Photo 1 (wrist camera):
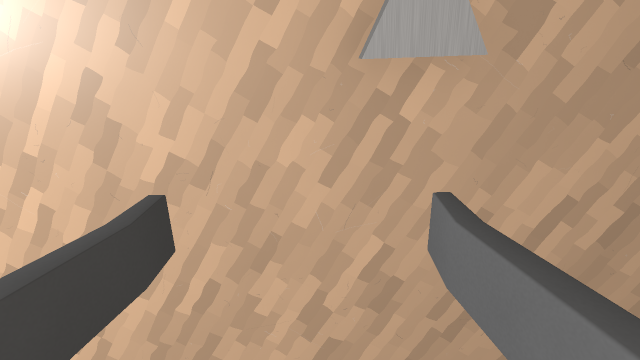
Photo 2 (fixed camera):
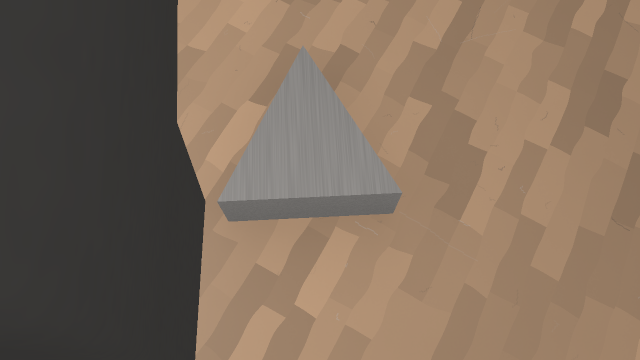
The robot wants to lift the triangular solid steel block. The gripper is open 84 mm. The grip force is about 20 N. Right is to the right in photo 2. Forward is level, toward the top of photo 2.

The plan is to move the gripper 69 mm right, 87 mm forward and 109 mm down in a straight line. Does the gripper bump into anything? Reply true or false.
false
